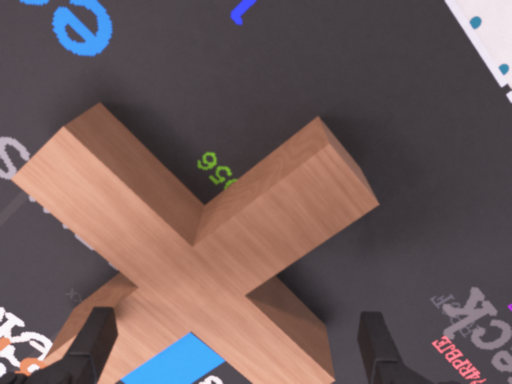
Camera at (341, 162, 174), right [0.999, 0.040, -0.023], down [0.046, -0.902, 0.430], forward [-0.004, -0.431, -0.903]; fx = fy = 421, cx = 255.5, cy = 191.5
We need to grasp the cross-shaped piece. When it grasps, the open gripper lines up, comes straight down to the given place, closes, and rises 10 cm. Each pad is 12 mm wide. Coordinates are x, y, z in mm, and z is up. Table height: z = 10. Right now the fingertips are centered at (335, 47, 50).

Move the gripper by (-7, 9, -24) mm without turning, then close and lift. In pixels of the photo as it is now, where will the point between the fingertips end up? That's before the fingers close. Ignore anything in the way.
(224, 265)

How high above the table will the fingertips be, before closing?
16 mm

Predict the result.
It's held firmly, and lifts cleanly.

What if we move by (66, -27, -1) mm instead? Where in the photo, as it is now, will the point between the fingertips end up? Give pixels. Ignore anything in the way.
(395, 379)

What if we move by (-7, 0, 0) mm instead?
(218, 322)
